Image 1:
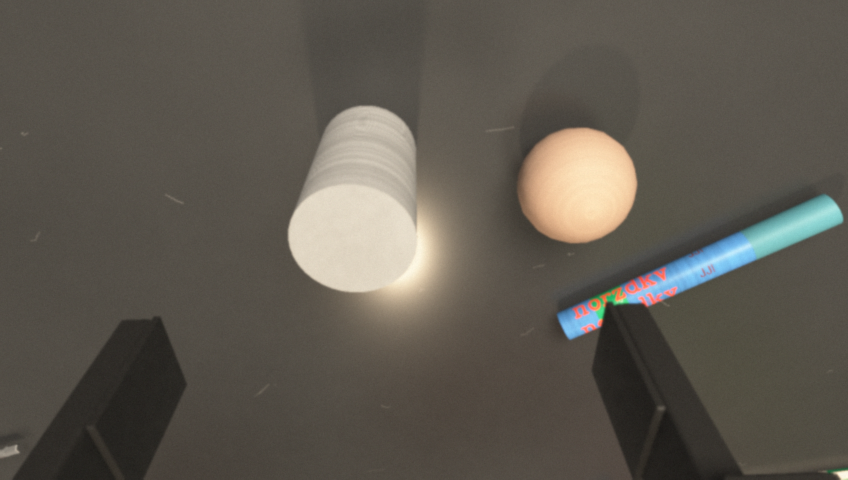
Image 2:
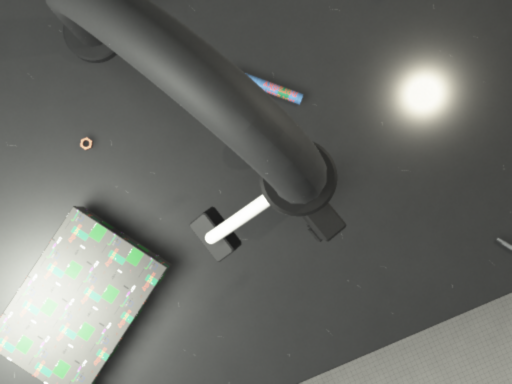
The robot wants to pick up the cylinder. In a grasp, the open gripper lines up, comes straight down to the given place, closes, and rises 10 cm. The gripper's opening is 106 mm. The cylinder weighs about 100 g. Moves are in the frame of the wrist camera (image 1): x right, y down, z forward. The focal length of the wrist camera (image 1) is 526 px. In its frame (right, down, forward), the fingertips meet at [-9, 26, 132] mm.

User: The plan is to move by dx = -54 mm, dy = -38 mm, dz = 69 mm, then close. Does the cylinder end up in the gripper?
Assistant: No

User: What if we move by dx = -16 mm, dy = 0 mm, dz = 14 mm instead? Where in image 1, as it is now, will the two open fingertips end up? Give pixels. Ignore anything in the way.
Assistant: [140, 340] and [522, 327]

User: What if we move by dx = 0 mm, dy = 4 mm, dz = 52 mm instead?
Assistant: [245, 330] and [548, 320]
